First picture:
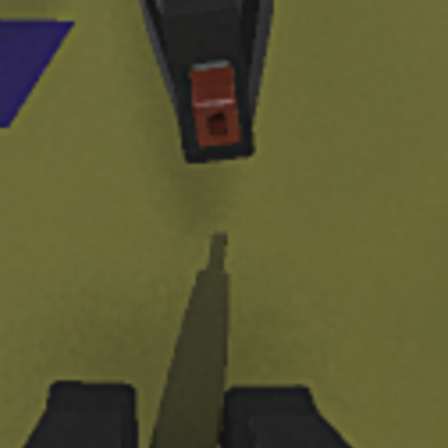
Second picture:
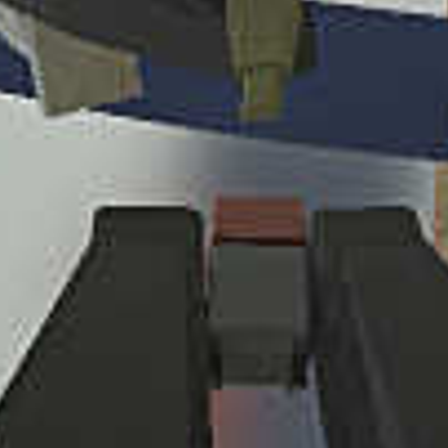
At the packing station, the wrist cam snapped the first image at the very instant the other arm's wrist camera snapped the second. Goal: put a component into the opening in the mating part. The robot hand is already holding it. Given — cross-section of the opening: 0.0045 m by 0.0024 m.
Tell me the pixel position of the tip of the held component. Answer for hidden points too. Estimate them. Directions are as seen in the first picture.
(219, 242)
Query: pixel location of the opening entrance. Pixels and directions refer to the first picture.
(217, 125)
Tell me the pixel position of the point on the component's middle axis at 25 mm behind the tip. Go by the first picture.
(192, 406)
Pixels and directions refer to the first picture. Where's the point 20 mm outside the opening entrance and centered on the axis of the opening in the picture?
(226, 226)
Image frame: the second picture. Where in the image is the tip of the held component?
(260, 113)
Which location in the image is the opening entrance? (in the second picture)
(258, 223)
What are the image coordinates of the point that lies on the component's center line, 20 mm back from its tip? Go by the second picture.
(262, 19)
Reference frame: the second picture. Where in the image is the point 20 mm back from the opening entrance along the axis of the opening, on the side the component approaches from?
(258, 132)
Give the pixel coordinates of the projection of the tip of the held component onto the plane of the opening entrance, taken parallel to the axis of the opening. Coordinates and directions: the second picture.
(259, 213)
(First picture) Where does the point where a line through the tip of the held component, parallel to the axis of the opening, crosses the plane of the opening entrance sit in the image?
(209, 126)
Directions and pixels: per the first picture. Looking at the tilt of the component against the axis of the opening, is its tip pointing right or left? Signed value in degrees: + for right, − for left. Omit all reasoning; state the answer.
9
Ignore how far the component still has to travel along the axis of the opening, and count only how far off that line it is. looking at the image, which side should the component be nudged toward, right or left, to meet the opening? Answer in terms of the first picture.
right
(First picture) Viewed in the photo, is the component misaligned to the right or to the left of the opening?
Left
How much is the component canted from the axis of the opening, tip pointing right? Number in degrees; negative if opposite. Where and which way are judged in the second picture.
-1
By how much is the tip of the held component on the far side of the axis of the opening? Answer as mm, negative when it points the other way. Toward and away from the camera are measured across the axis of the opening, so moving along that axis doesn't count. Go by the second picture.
-1.0
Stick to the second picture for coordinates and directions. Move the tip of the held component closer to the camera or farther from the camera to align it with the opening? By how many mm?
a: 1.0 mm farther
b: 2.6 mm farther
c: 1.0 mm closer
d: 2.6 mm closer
a
